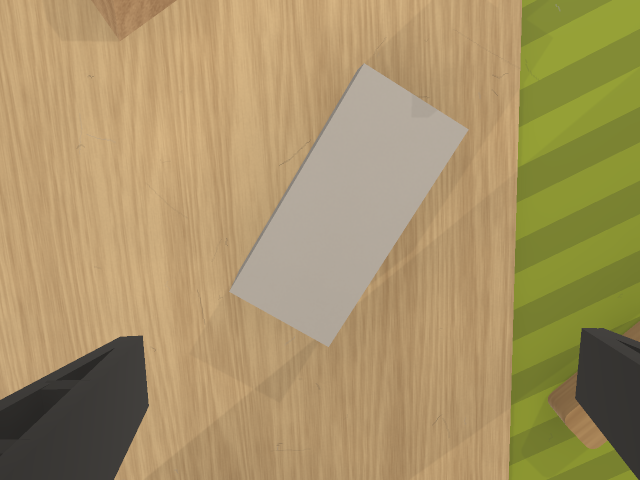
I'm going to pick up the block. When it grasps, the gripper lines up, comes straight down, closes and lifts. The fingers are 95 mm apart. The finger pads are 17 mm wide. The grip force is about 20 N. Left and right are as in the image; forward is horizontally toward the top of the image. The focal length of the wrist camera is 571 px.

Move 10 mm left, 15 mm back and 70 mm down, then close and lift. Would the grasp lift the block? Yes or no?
No

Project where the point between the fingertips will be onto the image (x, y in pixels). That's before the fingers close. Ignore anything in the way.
[315, 318]

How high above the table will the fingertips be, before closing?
12 mm

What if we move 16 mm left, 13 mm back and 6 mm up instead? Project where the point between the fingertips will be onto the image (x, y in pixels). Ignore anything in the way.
[290, 437]

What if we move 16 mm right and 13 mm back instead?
[432, 420]

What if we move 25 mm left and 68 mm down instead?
[270, 279]

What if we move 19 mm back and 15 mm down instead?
[356, 412]
